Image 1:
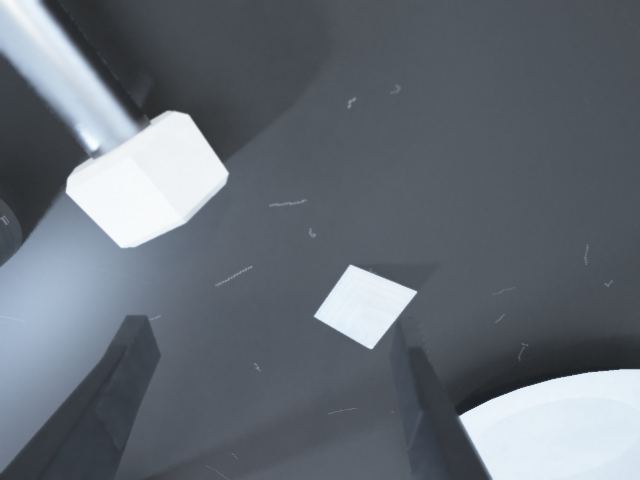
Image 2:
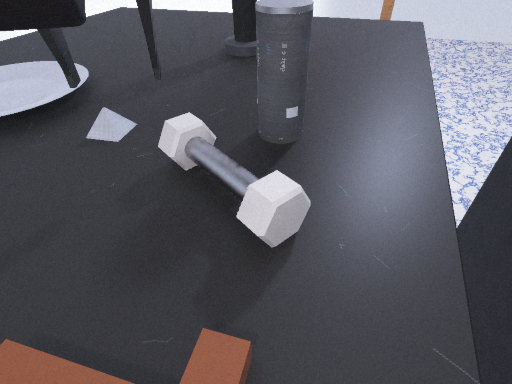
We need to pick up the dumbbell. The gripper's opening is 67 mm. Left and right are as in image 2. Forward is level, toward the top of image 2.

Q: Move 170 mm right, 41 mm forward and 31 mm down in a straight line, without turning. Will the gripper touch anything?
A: Yes
